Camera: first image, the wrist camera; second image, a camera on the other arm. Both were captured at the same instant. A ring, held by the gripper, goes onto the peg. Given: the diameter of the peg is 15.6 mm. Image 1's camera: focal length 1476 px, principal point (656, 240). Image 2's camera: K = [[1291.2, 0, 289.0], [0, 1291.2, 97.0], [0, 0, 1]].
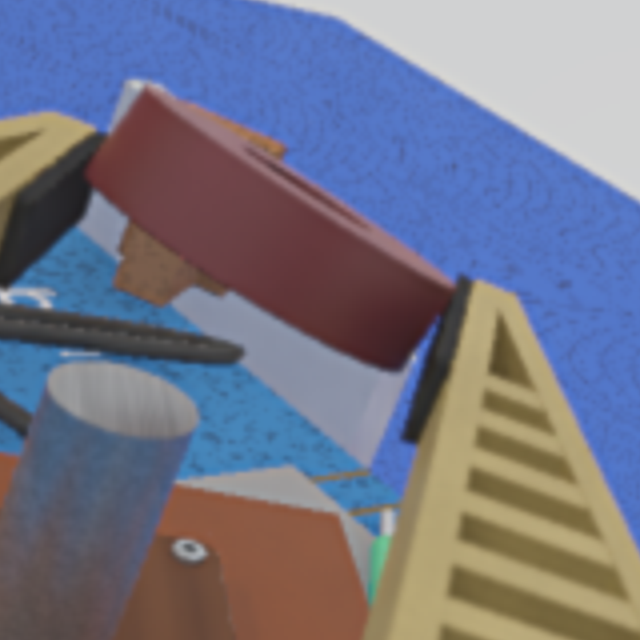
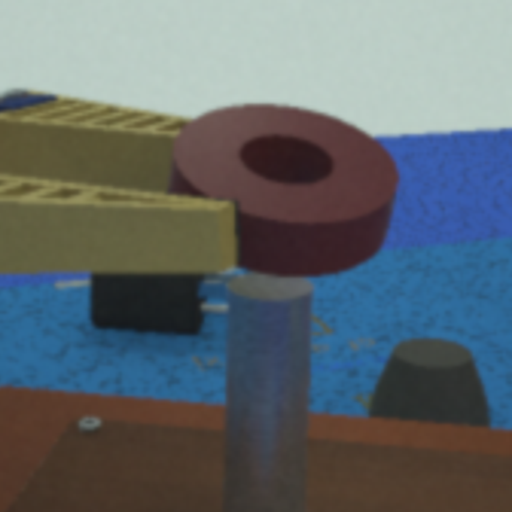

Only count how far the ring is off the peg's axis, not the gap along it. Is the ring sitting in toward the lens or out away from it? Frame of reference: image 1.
out

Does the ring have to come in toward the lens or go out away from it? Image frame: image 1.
in

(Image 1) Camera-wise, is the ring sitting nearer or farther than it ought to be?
farther

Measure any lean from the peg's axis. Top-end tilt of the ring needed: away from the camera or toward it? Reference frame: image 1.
The top end needs tilting 13° toward the camera.

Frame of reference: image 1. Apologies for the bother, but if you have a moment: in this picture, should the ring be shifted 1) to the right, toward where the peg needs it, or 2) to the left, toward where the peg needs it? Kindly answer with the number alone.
2

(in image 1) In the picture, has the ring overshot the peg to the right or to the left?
It has overshot to the right.

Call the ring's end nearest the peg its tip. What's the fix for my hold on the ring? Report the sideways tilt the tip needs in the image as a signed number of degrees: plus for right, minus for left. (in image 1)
13°

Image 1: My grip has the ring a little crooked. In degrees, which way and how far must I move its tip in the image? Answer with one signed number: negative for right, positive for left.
-13°
